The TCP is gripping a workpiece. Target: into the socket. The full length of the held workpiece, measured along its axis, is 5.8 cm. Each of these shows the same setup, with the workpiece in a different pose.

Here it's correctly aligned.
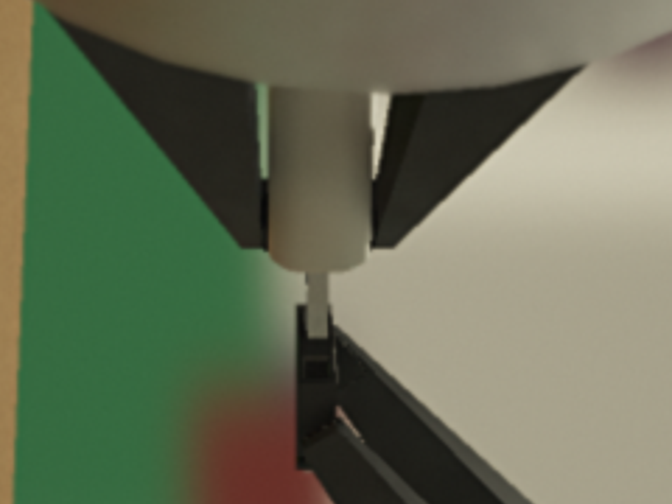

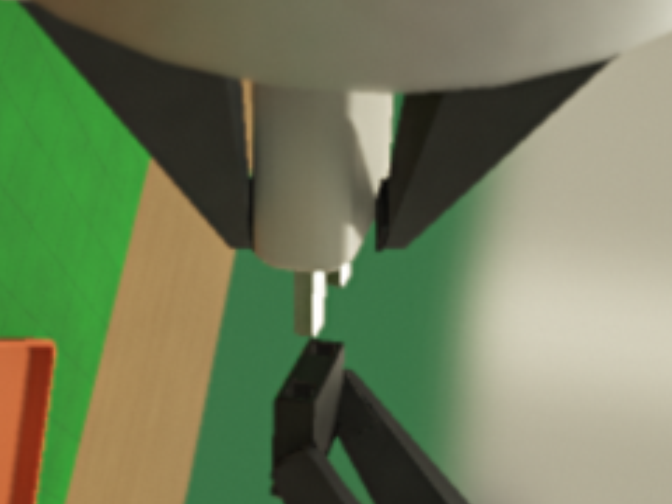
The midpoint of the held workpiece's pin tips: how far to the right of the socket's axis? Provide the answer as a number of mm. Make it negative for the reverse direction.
1.6
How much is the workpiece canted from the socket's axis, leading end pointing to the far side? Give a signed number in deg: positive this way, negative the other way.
9
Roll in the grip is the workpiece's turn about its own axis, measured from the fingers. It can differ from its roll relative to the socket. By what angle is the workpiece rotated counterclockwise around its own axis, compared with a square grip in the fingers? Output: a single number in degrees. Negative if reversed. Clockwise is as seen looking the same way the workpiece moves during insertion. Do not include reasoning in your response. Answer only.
-17
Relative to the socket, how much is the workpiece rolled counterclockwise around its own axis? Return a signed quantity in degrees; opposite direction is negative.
-4
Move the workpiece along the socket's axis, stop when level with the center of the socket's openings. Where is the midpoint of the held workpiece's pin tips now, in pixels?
(319, 363)
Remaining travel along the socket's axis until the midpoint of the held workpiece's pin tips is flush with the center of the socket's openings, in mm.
13.6 mm

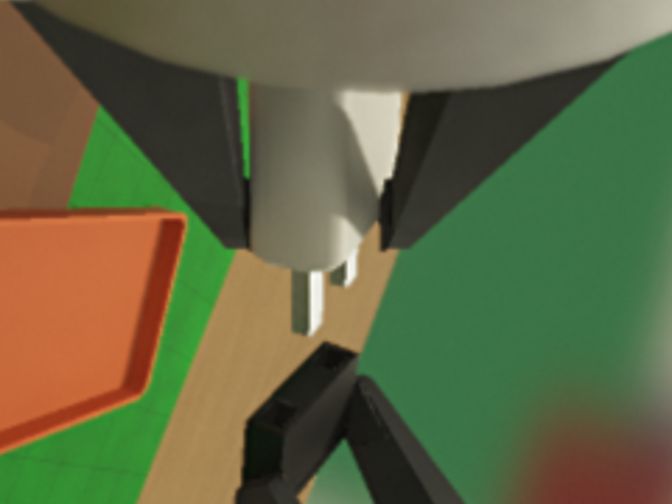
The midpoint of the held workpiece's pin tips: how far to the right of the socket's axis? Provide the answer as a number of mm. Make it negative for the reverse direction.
2.1
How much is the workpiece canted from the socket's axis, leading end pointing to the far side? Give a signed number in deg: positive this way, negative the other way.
-2
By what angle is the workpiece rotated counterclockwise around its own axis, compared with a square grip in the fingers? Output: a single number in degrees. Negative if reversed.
-22
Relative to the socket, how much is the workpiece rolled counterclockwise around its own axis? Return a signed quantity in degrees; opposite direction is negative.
6
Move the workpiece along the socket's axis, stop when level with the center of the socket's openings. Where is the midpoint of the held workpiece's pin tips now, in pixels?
(321, 330)
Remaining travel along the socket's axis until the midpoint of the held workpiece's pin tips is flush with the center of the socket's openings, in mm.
6.7 mm

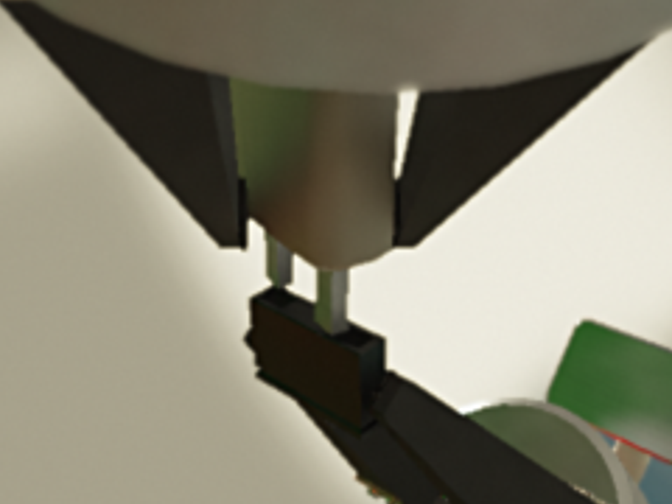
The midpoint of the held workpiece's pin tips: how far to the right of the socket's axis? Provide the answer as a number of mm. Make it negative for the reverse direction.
-2.0
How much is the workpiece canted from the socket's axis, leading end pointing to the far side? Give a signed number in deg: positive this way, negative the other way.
-4
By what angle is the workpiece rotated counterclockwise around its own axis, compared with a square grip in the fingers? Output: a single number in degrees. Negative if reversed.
29
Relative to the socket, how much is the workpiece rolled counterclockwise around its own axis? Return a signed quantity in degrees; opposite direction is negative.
-15
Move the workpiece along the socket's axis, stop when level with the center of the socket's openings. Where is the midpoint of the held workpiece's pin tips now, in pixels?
(304, 307)
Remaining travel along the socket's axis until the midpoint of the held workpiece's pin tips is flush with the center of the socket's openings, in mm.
0.8 mm

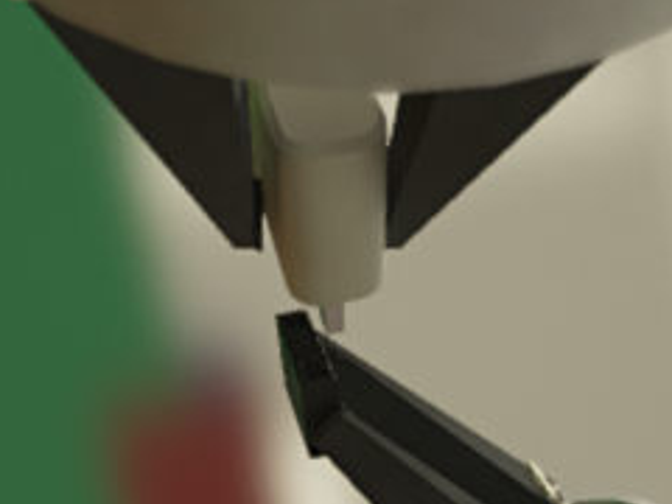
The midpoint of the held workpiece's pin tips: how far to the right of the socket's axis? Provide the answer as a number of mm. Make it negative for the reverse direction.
5.1
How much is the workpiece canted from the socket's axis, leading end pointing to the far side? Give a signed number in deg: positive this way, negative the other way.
21
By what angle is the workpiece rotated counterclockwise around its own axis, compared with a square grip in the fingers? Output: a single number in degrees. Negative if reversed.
13
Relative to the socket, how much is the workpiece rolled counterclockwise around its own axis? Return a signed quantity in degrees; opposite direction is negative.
1
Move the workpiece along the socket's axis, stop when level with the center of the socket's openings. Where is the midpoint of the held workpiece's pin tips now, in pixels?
(328, 377)
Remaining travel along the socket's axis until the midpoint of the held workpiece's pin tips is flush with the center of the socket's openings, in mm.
24.4 mm

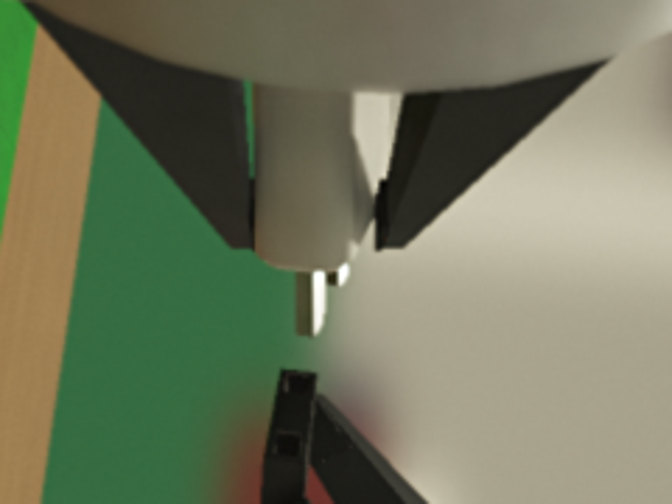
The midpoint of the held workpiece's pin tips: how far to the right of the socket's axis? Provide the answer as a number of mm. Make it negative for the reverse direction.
4.3
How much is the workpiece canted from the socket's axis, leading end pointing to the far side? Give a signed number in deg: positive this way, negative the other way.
2
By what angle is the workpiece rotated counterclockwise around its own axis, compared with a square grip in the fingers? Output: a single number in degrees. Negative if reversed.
-16
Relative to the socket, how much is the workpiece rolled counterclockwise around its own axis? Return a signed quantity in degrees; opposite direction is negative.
-11
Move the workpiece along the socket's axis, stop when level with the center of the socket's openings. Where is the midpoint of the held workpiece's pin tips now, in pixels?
(316, 370)
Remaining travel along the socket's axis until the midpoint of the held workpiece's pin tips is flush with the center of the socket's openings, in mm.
16.6 mm

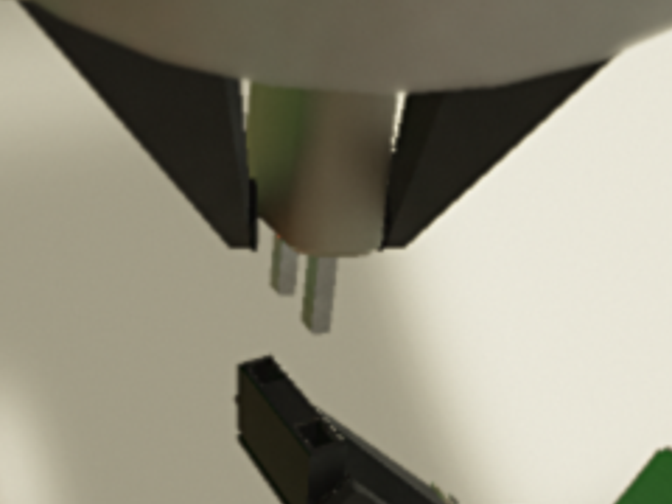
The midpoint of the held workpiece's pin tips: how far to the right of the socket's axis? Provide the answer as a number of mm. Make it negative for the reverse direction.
0.8
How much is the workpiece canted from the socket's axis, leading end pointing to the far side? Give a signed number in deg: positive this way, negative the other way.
-14
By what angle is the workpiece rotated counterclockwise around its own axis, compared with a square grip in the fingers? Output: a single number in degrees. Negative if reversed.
18
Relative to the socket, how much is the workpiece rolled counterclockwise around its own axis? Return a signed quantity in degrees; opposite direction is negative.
-11
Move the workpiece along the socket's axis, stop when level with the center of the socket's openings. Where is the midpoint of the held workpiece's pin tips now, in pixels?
(294, 365)
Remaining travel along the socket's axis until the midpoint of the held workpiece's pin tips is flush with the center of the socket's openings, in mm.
14.7 mm
